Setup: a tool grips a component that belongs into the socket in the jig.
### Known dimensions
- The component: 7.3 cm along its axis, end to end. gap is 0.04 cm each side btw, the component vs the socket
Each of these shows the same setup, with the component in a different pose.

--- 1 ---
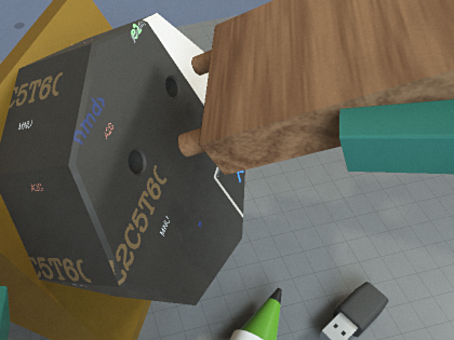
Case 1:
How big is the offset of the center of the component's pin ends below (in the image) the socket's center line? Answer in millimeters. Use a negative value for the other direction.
-3.9
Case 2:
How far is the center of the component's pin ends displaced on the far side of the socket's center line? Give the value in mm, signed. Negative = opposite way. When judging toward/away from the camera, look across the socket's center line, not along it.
-3.3
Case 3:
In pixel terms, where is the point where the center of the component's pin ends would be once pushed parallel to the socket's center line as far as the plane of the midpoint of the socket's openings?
[148, 111]

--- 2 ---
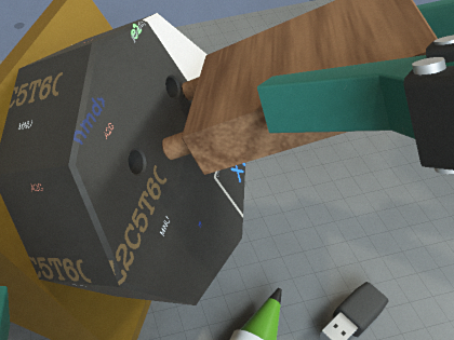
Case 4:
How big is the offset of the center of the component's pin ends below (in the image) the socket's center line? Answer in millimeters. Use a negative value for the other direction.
0.0
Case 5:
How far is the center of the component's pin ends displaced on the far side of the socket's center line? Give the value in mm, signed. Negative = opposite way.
0.1
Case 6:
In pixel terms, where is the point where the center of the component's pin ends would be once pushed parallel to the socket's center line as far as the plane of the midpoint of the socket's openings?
[156, 122]

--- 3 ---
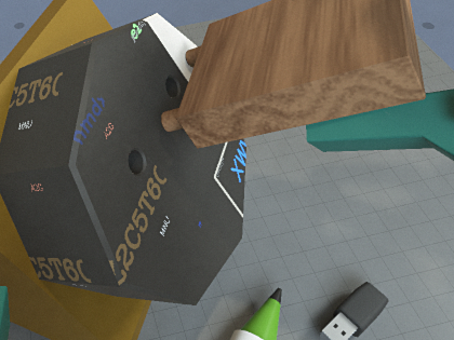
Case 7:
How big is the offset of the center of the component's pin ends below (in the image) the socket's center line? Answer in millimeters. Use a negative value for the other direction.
-9.8
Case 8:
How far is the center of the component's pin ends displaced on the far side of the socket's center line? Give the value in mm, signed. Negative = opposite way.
12.9
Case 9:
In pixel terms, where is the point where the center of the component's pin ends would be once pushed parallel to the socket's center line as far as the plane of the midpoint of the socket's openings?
[171, 89]

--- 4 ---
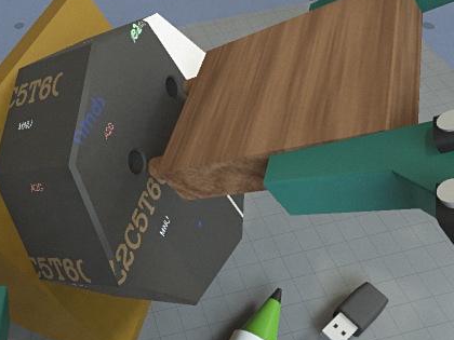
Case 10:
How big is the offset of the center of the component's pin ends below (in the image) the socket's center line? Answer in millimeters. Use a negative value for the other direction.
2.4
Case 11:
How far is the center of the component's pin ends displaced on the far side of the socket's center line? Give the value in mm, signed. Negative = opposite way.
1.9
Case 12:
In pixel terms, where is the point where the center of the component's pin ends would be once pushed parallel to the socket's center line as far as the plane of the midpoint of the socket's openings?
[160, 128]

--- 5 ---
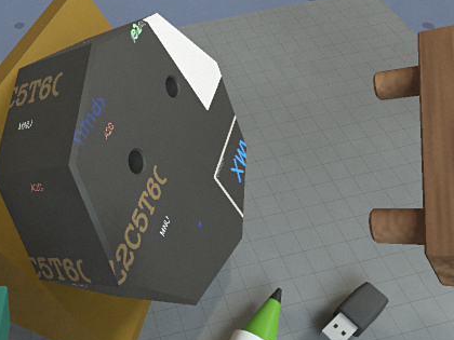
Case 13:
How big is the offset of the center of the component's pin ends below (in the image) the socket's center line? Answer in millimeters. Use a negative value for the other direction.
15.4
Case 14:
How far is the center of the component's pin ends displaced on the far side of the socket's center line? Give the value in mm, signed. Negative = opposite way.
-17.2
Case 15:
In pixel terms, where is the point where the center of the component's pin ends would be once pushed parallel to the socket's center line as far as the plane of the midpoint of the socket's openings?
[130, 174]

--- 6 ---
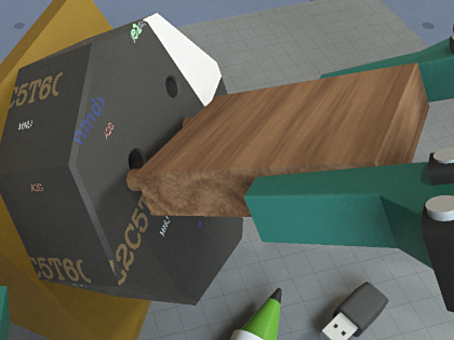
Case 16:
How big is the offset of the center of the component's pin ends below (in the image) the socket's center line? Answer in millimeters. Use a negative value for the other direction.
10.1
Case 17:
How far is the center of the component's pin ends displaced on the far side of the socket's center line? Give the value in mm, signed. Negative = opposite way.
-1.4
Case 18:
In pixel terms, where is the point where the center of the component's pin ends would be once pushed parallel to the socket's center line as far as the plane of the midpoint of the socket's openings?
[158, 152]

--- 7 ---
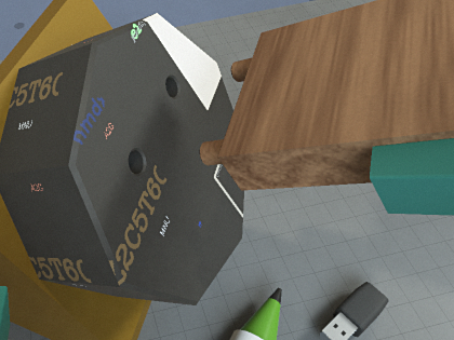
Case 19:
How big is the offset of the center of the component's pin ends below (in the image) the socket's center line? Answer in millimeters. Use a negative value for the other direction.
0.0
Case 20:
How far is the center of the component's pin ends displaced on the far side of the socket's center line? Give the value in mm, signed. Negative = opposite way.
0.0
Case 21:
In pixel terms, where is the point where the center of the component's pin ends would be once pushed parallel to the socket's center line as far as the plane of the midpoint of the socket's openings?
[156, 122]
